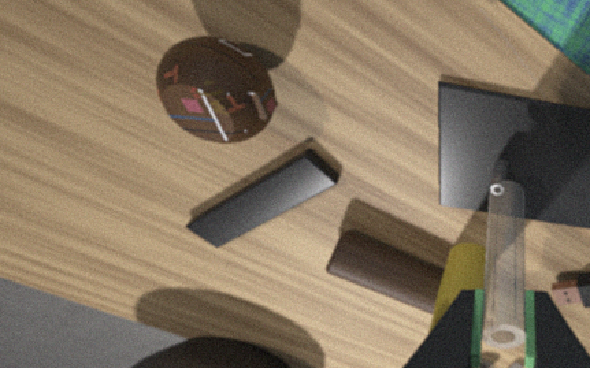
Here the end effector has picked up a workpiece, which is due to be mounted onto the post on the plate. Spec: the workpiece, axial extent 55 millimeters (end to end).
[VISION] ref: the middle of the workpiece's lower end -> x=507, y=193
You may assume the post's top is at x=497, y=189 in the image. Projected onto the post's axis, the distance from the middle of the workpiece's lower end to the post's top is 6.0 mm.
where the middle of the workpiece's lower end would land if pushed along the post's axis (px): x=509, y=181
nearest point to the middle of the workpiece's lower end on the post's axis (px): x=495, y=201
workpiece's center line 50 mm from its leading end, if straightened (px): x=486, y=321
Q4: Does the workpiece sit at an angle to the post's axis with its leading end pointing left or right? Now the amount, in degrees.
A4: left, 5.1 deg
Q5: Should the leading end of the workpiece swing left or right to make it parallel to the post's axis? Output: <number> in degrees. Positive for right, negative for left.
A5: 5.1
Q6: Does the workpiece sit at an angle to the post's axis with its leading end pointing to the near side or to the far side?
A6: far side
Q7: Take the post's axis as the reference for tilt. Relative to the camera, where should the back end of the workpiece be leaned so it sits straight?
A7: Away from the camera
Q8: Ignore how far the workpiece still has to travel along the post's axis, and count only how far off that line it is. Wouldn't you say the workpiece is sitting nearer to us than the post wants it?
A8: Yes
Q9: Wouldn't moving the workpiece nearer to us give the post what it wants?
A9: No
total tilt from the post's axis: 5.3 deg
